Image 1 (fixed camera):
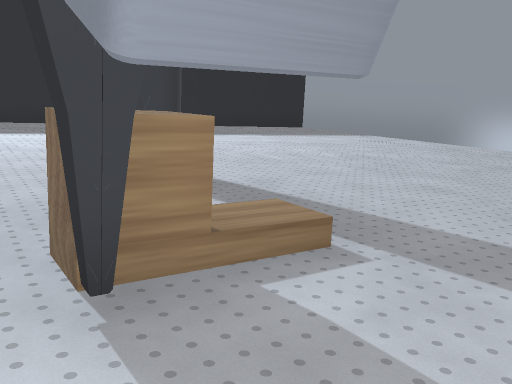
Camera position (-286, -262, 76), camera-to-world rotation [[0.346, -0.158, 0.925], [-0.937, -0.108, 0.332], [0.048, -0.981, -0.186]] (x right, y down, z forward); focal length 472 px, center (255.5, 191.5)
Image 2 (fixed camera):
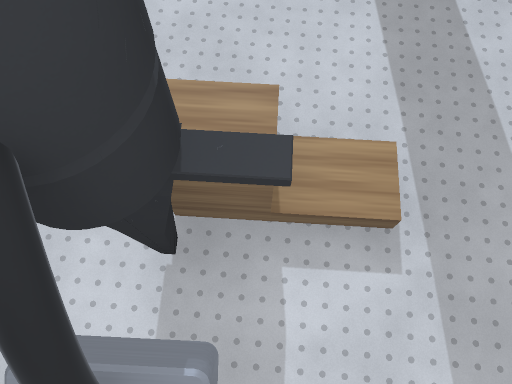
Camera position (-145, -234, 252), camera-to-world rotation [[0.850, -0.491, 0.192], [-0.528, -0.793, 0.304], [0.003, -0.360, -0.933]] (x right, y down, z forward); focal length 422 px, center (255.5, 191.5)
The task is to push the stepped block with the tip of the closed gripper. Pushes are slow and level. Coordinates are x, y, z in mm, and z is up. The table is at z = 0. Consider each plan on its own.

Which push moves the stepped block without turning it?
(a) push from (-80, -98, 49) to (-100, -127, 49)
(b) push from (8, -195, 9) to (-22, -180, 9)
(b)

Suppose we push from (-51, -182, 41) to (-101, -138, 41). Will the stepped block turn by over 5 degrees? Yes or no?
No

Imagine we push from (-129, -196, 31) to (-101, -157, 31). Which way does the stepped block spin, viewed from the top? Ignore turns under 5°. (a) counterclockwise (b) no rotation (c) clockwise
b
